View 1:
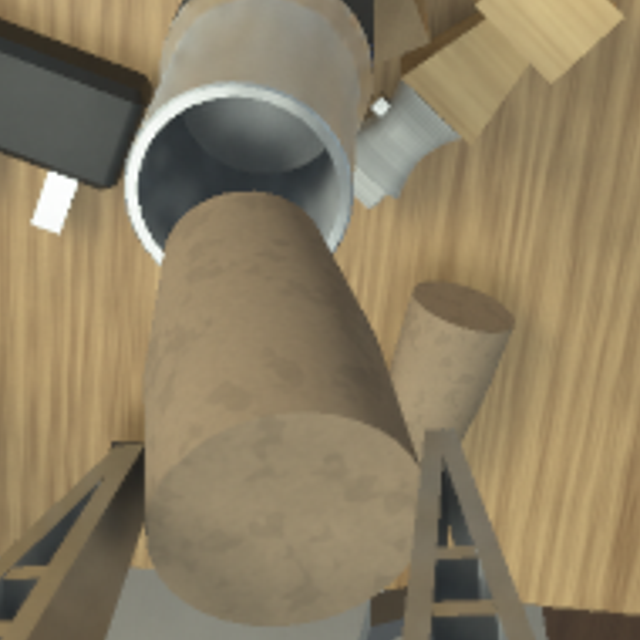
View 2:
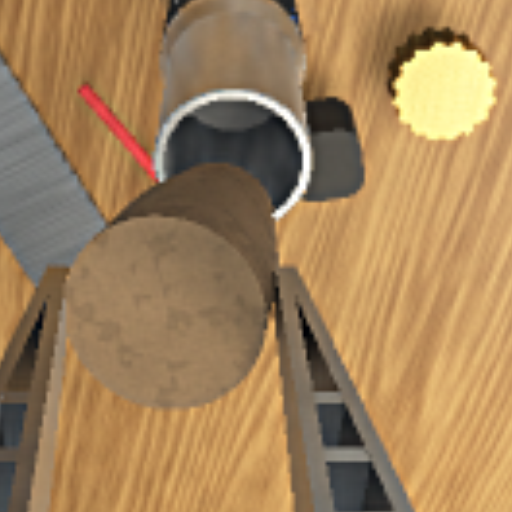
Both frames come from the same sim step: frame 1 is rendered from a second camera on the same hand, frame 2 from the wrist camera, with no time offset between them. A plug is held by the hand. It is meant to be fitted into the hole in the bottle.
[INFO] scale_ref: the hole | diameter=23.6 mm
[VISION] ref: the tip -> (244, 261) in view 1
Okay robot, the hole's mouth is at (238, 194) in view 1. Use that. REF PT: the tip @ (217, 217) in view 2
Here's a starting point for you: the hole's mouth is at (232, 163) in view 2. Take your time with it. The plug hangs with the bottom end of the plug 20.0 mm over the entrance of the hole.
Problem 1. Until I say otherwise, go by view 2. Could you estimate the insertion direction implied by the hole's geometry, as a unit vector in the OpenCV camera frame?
[0.06, -0.44, 0.90]
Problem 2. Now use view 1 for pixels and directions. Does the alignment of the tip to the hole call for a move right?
no
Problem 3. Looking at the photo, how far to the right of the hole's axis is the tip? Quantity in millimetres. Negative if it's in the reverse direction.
+2.3
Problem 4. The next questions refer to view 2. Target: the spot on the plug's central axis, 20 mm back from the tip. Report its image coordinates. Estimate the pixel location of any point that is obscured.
(194, 259)
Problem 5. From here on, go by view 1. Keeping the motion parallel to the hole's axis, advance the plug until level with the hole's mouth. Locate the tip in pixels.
(258, 196)
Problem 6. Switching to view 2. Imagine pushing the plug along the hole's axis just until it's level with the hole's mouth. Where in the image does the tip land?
(219, 160)
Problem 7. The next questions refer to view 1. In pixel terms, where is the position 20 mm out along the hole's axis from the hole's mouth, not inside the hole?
(222, 259)
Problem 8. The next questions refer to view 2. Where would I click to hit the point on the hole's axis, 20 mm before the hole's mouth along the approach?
(232, 220)
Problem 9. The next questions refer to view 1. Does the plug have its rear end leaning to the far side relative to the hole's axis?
yes
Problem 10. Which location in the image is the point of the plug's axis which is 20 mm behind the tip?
(264, 376)
